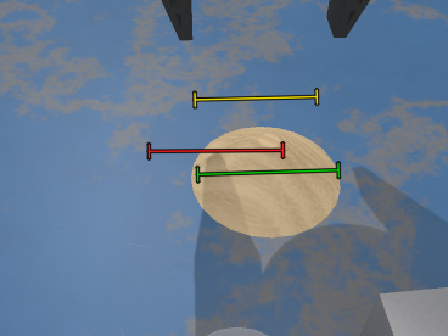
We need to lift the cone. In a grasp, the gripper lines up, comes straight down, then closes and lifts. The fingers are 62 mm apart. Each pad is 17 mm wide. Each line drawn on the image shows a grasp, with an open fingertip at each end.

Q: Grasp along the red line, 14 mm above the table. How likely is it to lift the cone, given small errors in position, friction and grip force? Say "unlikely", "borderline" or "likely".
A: unlikely
